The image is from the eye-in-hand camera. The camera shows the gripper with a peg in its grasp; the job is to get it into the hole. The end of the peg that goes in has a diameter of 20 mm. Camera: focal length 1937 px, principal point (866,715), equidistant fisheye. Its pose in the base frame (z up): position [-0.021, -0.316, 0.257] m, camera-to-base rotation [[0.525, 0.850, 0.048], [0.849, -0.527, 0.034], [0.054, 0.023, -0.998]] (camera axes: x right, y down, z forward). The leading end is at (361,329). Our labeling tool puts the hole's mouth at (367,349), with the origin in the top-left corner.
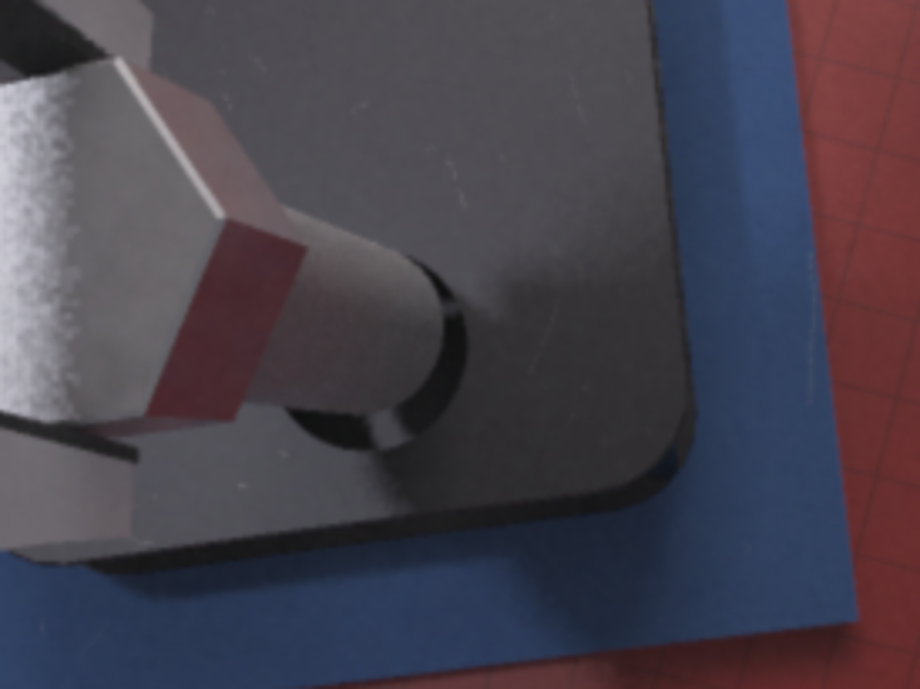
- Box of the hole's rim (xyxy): [268, 249, 467, 451]
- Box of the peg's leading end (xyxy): [282, 246, 442, 414]
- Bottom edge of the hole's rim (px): (364,451)
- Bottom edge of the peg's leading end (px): (362,414)
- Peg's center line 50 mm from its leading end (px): (206,291)
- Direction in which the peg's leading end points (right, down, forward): [0.04, -0.12, 0.99]
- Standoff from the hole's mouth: 3 mm
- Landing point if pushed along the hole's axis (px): (367,334)
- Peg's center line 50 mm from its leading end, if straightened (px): (254,237)

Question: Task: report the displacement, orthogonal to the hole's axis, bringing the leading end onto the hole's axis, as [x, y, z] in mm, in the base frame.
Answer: [1.6, -0.9, 0.0]

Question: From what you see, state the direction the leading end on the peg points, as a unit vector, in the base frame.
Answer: [-0.03, 0.13, -0.99]

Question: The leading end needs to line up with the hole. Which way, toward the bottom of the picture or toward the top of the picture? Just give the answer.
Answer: Down

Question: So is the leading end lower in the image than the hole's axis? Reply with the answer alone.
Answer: No

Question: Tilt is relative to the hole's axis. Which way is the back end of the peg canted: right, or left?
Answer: It's canted left.

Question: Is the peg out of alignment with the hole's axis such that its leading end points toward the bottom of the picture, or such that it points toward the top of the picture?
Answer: Up

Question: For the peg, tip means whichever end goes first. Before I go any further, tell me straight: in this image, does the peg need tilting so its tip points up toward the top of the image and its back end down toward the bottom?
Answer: No

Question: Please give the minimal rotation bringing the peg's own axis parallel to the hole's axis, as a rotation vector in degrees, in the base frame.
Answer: [-7, -2, 0]
